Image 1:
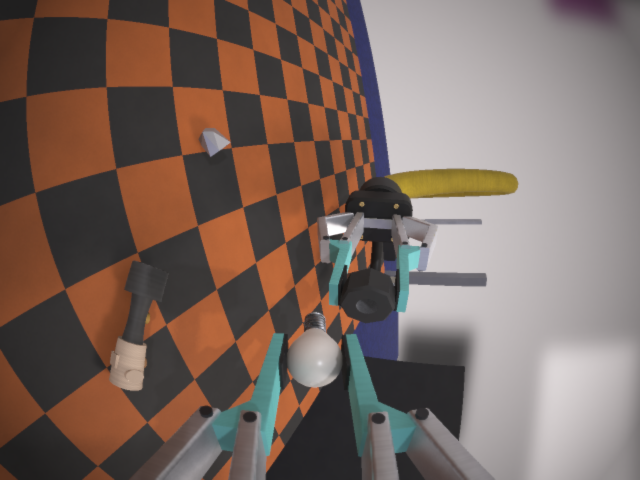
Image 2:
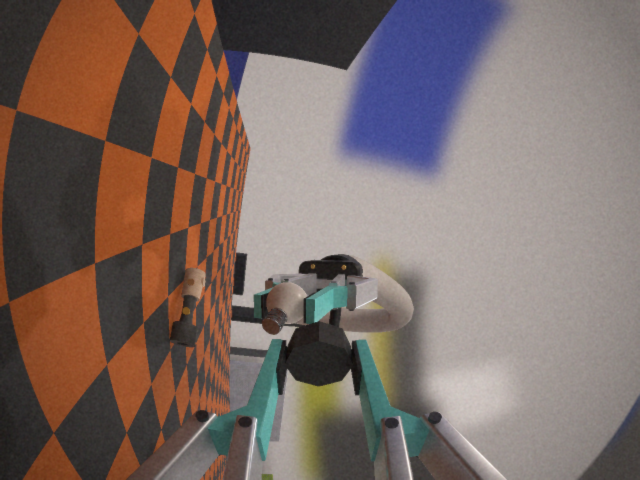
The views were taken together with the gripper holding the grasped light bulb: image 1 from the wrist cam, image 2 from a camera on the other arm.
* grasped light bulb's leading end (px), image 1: (315, 318)
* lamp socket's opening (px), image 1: (367, 306)
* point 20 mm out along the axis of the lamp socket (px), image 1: (362, 334)
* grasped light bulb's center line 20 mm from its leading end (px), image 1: (314, 347)
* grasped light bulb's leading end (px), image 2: (270, 327)
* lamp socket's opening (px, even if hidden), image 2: (319, 344)
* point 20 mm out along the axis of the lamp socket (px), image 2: (319, 322)
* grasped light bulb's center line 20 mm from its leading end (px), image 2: (283, 309)
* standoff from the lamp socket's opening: 13 mm
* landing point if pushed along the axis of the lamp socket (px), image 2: (267, 342)
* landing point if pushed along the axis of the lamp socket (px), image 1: (320, 302)
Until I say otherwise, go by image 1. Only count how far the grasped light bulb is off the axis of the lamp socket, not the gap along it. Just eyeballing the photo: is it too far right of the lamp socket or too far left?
It's too far left.
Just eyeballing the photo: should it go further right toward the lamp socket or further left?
It should go further right.
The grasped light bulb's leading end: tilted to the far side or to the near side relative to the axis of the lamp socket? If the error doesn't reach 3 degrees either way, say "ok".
far side
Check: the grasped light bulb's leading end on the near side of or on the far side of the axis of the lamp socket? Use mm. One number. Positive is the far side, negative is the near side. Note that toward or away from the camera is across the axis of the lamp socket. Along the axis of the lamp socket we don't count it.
+5
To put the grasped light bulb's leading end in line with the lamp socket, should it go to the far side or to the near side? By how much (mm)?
5 mm to the near side
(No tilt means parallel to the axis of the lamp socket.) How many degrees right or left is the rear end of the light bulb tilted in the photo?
13° right.
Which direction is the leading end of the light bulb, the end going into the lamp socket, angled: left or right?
left
